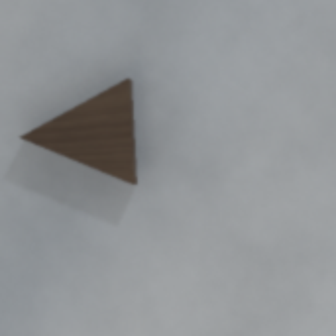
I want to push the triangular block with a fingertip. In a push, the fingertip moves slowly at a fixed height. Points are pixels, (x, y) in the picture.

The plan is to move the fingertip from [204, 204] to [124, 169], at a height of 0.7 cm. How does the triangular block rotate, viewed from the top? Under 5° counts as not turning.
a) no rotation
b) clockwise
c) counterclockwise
b
